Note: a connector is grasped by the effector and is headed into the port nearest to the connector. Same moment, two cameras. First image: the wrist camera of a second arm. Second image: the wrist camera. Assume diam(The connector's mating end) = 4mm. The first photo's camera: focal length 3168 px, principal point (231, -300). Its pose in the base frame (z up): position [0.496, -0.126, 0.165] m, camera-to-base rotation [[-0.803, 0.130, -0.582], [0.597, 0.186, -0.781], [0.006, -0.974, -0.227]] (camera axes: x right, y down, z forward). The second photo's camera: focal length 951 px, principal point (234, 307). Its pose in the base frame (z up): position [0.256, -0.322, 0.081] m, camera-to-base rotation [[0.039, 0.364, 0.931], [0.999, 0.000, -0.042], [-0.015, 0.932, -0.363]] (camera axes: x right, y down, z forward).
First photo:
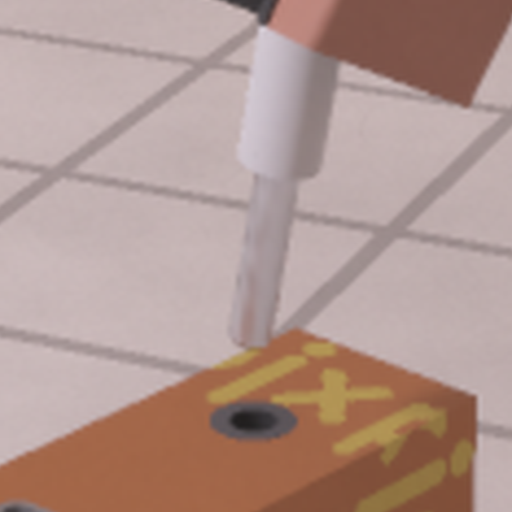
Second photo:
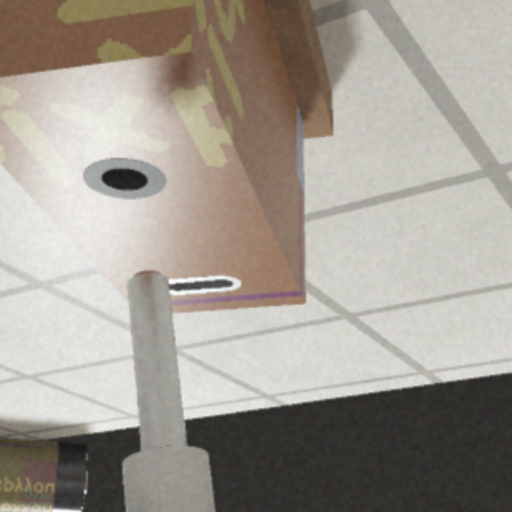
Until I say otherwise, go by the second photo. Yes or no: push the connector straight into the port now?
No. Tilt the connector's back end 8° left and 5° farther from the camera, pivoting on its tip. Move the connector 2.7 mm left and 2.0 mm closer to the camera. Then guide it straight in.
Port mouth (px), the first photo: (253, 420)
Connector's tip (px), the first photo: (248, 342)
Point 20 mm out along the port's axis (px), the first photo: (255, 215)
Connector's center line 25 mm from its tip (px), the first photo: (292, 88)
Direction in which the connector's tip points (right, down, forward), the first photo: [-0.15, 0.94, 0.30]
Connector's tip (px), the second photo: (147, 277)
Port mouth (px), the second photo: (124, 179)
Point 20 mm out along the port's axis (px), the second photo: (111, 378)
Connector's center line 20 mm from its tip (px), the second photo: (167, 482)
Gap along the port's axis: 9.3 mm
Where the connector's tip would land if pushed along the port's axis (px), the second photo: (151, 190)
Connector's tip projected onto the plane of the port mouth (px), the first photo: (248, 437)
